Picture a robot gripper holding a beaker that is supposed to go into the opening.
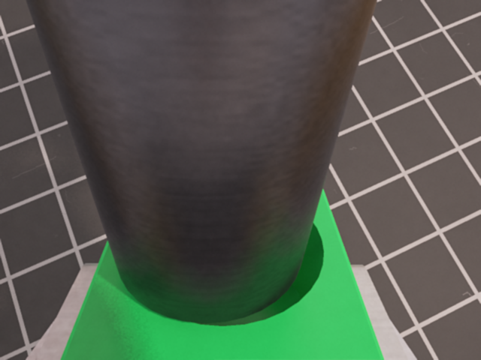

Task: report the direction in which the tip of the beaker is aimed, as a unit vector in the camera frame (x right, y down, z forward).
[-0.03, 0.83, 0.56]

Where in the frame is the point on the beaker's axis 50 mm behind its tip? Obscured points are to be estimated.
[207, 7]

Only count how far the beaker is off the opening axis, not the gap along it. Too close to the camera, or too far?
Too close.

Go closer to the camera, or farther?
Farther.

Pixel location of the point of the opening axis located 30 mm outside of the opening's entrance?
[225, 124]

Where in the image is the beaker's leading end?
[211, 243]

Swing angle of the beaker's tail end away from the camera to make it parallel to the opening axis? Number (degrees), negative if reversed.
0

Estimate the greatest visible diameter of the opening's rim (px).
201 px

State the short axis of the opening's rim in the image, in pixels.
142 px

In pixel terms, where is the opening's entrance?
[224, 238]

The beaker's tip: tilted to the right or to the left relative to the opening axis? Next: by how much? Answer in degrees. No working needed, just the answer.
0°

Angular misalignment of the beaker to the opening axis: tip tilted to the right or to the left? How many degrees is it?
0°

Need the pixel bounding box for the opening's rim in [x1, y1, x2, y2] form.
[122, 183, 323, 325]

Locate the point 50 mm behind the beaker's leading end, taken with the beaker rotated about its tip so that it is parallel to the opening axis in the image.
[207, 7]

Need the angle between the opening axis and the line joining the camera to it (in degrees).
47°

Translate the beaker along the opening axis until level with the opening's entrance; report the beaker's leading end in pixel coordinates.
[211, 247]

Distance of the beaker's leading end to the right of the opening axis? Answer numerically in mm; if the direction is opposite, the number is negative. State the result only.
-3.1

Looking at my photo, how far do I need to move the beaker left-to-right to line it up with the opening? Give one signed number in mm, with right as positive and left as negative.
+3.1 mm
